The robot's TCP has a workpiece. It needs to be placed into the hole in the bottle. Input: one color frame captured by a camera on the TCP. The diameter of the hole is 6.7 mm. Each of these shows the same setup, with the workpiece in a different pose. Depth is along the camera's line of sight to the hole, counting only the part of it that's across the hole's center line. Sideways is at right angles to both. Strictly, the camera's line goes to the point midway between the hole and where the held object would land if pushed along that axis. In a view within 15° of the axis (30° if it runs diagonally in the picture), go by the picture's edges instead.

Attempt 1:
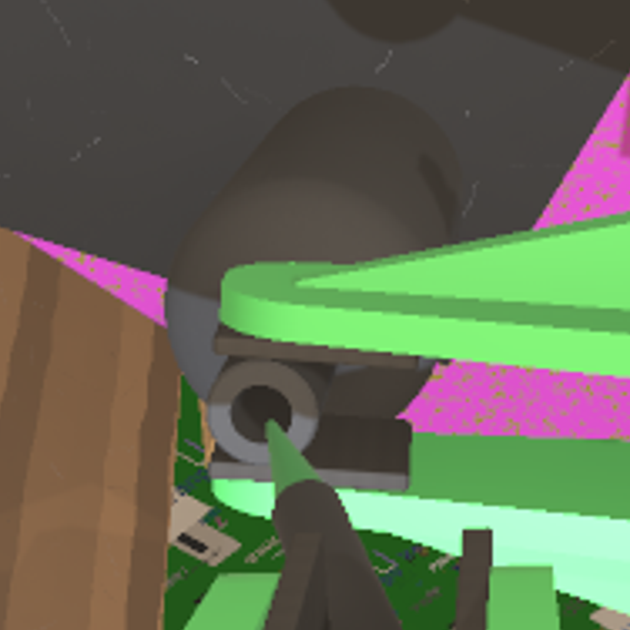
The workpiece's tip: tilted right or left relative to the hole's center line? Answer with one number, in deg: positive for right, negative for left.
-13
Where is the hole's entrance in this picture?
(261, 414)
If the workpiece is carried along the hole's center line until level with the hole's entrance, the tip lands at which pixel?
(284, 391)

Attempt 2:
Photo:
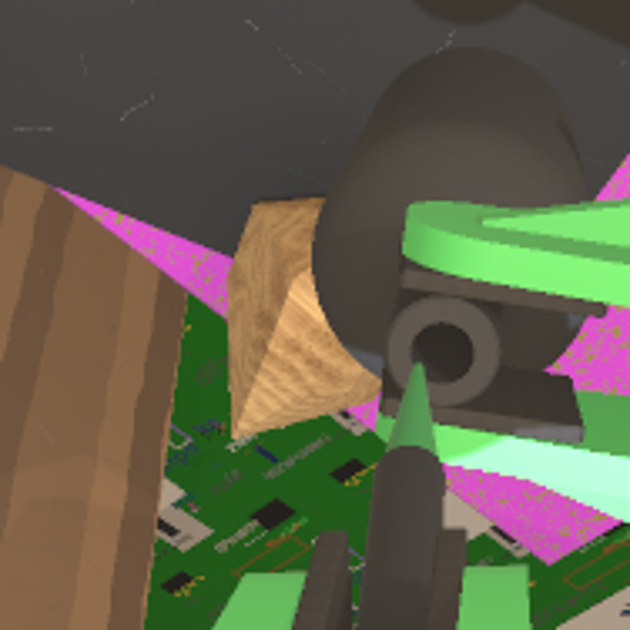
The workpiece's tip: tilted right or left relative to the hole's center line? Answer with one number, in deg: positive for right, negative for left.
-2
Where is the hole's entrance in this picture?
(442, 353)
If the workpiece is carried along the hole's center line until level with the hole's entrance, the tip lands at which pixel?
(420, 353)

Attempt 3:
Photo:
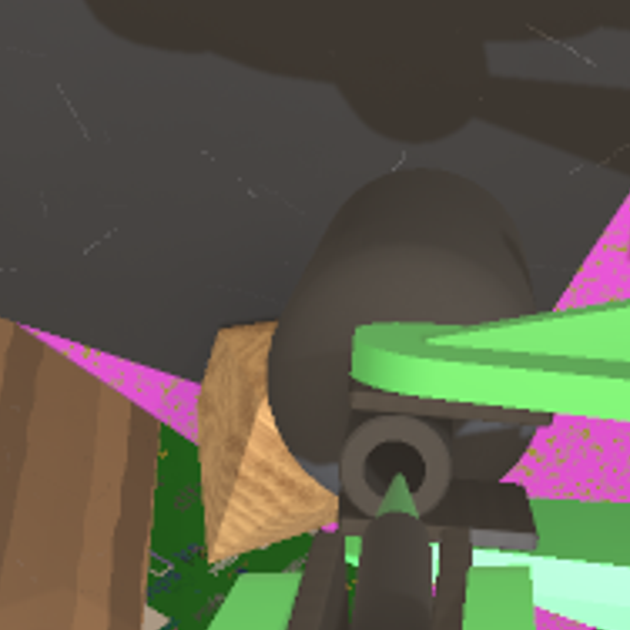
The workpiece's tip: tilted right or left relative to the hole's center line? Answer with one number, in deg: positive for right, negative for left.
-1
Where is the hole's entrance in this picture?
(394, 470)
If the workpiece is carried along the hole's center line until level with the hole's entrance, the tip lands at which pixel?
(401, 461)

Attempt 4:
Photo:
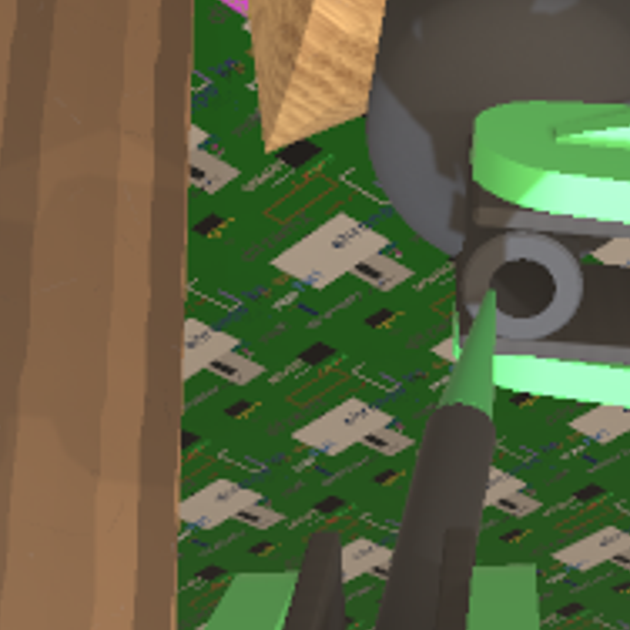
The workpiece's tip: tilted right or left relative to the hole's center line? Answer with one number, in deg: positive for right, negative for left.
5
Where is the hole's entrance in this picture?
(522, 289)
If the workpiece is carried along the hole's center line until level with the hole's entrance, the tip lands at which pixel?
(491, 293)

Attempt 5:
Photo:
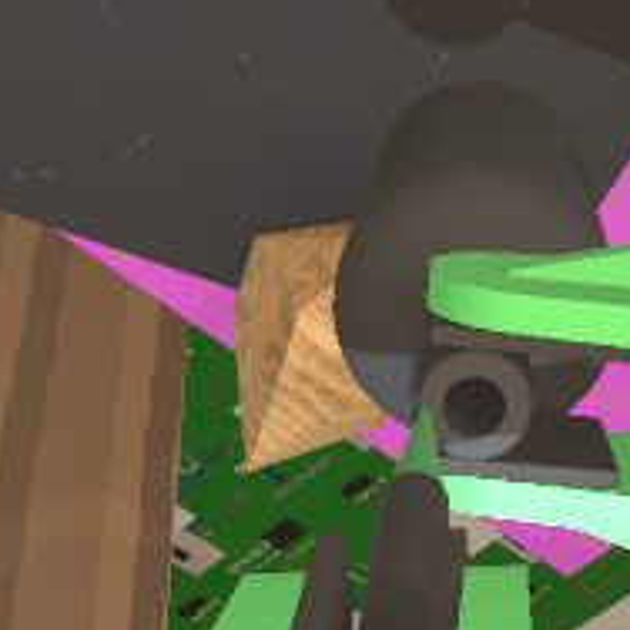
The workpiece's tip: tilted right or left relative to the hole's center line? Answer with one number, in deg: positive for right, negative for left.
0
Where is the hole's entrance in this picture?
(474, 407)
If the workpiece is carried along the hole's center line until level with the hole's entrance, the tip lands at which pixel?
(425, 402)

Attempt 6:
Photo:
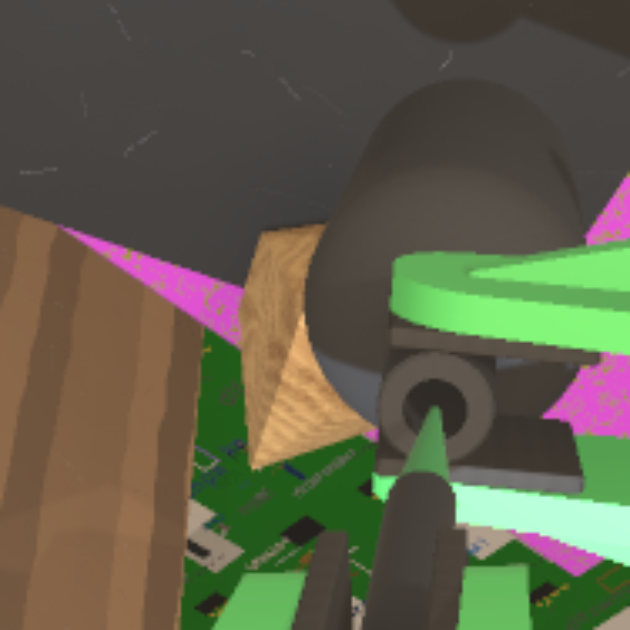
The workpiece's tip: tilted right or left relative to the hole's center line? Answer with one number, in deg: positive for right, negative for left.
0
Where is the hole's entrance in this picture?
(435, 410)
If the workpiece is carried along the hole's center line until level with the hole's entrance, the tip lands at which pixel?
(435, 410)

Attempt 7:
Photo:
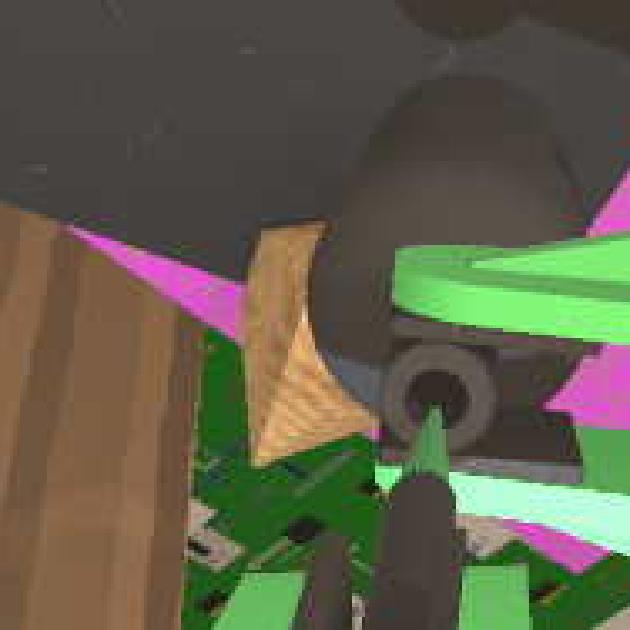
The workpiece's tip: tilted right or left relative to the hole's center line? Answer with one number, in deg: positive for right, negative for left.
0
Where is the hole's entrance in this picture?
(436, 400)
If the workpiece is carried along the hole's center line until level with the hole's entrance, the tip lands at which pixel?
(436, 405)
